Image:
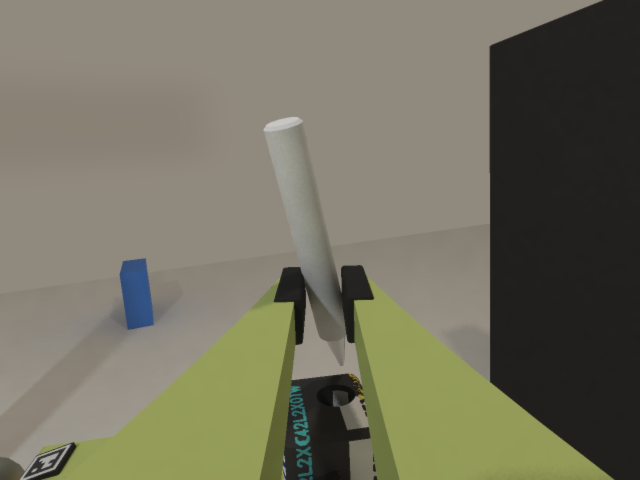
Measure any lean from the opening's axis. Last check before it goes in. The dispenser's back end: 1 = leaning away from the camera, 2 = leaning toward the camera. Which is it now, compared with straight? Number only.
2
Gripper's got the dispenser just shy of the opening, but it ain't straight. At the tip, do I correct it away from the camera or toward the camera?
Toward
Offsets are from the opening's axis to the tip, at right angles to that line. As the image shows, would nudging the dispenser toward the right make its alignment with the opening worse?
Yes
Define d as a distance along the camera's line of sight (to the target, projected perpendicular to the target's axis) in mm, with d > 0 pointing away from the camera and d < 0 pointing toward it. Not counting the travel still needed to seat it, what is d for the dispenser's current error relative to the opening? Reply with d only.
14.2
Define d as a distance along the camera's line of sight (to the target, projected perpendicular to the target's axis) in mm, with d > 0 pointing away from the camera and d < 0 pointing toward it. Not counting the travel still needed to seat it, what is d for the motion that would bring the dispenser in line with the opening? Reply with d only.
-14.2
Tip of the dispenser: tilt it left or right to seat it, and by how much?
Left by 8.8°
